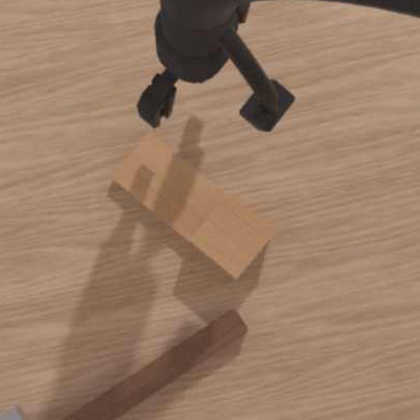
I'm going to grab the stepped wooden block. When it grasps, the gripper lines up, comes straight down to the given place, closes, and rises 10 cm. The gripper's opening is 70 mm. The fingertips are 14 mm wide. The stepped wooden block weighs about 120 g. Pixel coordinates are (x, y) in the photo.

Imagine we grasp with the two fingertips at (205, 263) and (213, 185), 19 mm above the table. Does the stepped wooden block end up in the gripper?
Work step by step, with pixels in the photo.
Way in: clear.
The fingers overlap it by 27 mm from their tips.
They meet a corner or a slope.
That's too steep for friction to hold.
Answer: No
